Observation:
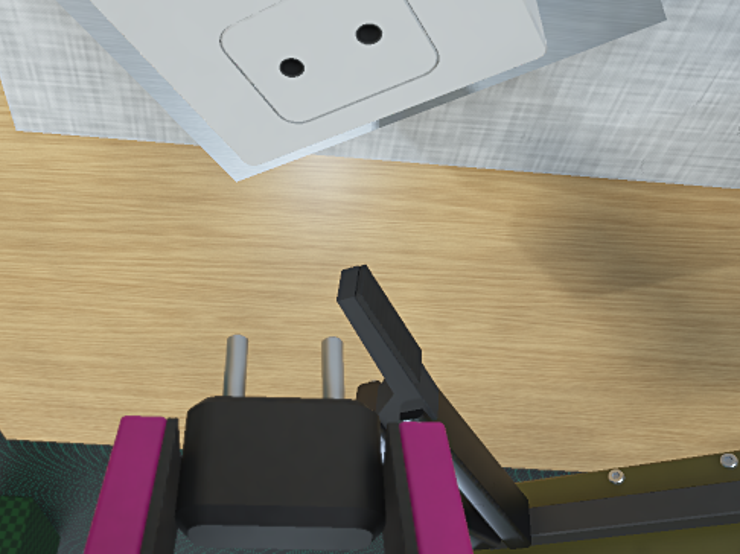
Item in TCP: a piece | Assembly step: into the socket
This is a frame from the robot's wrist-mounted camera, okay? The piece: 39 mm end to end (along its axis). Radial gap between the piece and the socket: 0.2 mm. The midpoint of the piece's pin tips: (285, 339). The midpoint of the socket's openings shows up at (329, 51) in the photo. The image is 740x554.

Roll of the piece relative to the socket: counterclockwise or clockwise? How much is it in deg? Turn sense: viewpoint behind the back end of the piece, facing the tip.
clockwise, 33°

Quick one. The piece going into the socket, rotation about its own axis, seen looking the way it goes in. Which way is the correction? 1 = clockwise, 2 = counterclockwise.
2

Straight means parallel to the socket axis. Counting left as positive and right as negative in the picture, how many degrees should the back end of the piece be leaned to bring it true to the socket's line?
2°

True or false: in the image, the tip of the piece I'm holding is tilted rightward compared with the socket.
False

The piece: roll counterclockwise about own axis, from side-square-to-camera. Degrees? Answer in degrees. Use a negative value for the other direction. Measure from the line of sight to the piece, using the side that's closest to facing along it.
0

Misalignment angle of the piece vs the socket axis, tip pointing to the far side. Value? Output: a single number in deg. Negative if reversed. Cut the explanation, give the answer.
3

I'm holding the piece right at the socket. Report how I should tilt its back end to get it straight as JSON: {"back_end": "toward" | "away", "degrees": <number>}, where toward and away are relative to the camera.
{"back_end": "away", "degrees": 3}

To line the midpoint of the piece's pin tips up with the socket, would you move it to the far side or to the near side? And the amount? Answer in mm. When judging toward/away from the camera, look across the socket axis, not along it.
near side, 31.1 mm

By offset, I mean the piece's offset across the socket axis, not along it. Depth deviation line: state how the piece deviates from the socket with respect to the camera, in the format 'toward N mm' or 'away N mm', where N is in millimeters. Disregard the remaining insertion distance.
away 31.1 mm
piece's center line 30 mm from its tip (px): (281, 487)
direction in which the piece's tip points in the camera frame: [0.01, -0.73, 0.68]
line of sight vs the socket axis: 40°
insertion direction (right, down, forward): [0.05, -0.76, 0.64]
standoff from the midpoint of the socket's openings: 52.6 mm
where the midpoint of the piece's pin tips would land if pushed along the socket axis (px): (298, 148)
